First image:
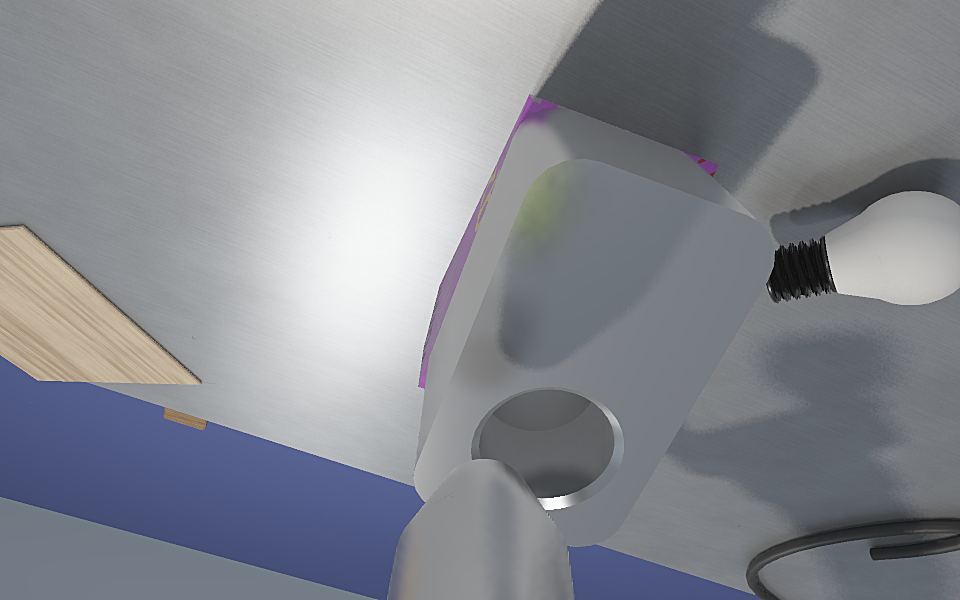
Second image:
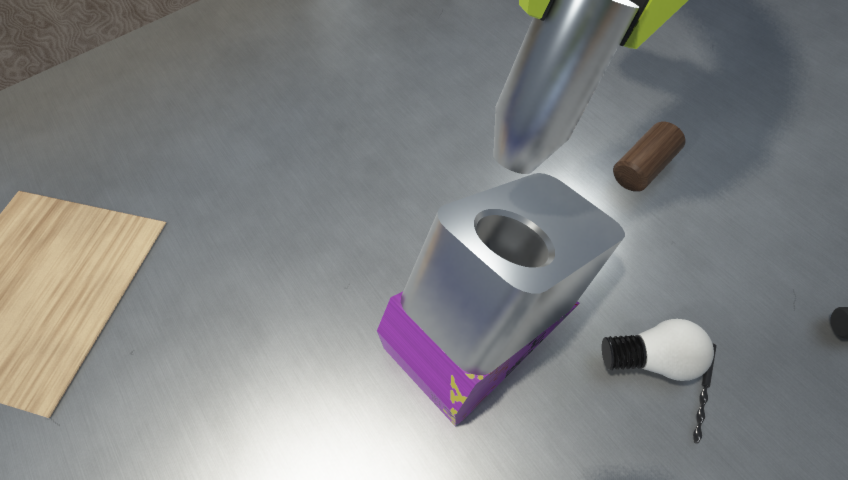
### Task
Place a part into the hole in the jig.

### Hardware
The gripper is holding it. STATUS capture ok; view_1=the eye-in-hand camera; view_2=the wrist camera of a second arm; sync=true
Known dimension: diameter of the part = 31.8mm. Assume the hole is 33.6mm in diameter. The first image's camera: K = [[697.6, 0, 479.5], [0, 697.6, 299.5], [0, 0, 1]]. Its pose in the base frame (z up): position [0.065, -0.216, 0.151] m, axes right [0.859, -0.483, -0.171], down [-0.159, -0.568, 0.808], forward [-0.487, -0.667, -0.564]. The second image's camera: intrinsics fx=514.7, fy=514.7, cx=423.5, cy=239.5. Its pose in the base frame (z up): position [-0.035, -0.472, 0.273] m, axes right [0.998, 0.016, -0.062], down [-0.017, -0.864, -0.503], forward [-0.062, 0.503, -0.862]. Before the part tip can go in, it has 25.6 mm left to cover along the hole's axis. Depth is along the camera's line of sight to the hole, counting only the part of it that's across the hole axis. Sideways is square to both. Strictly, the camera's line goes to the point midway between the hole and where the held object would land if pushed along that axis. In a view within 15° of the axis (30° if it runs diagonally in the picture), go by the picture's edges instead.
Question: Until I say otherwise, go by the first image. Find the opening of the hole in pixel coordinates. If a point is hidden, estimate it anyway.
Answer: (547, 451)

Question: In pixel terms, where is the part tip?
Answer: (484, 493)

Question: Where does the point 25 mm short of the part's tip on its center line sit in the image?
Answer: (481, 588)

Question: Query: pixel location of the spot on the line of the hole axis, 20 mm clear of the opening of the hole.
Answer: (555, 509)

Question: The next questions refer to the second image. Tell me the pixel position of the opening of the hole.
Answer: (514, 236)

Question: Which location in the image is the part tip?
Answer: (513, 162)

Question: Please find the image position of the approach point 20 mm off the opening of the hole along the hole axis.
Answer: (535, 199)

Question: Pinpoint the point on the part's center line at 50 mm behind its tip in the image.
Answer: (569, 44)

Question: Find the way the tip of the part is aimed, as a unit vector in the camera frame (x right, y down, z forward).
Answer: [-0.31, 0.77, 0.56]

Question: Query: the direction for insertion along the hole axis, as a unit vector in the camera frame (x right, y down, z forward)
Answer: [-0.32, 0.74, 0.59]

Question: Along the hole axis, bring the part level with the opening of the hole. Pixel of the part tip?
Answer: (489, 209)

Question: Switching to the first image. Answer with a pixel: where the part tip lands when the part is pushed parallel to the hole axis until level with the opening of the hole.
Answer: (483, 420)

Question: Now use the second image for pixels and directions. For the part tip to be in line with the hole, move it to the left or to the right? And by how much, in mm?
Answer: right, 15.3 mm

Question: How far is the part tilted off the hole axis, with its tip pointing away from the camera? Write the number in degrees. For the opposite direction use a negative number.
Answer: -2.2

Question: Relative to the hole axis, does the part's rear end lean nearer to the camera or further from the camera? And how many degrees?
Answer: further, 2.2°

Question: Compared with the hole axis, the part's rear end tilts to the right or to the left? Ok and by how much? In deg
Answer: left, 1.4°

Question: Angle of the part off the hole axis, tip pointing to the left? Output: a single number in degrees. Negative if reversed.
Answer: -1.4

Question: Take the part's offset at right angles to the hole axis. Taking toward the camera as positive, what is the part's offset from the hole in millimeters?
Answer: -10.0 mm

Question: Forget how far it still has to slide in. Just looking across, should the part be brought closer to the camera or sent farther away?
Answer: closer

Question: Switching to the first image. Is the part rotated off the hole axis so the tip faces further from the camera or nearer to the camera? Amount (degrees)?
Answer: further, 2.2°

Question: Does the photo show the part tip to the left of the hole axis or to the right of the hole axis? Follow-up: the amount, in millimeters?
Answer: left, 14.8 mm

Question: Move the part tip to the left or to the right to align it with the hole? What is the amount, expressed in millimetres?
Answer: right, 14.8 mm
